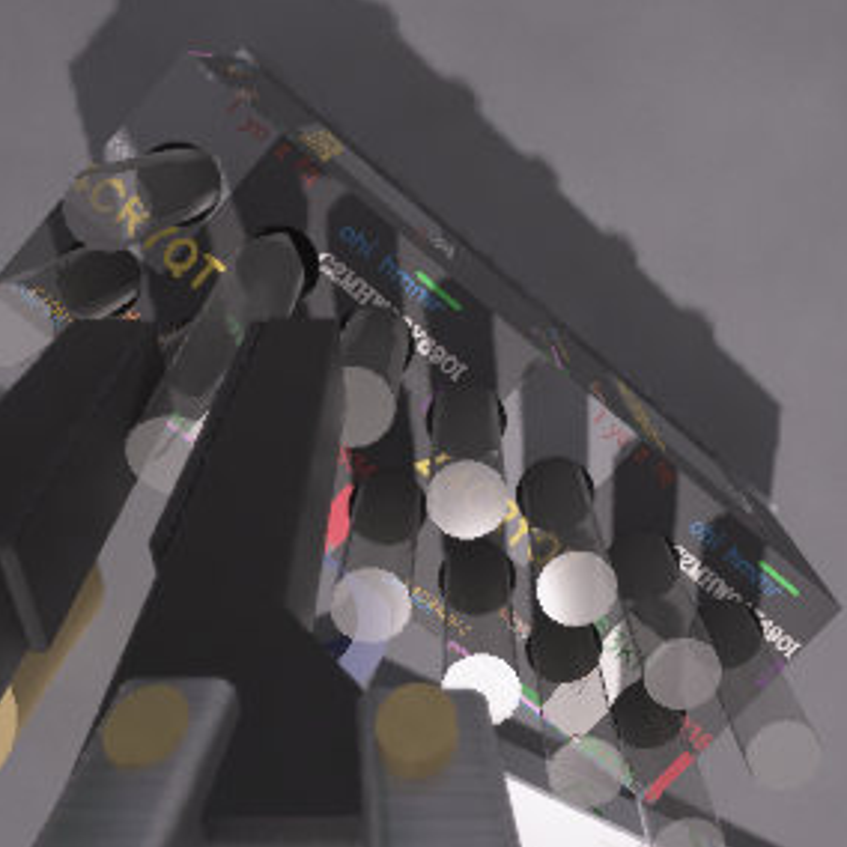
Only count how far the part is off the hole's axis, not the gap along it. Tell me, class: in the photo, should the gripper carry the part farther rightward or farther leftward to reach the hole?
It should carry it farther leftward.
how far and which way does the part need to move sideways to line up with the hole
0.8 mm left
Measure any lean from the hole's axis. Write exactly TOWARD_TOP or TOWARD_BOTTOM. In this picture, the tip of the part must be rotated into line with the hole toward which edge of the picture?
TOWARD_BOTTOM
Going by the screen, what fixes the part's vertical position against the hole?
Bring it lower
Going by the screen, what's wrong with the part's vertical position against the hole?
It's high
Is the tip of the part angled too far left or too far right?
Too far right
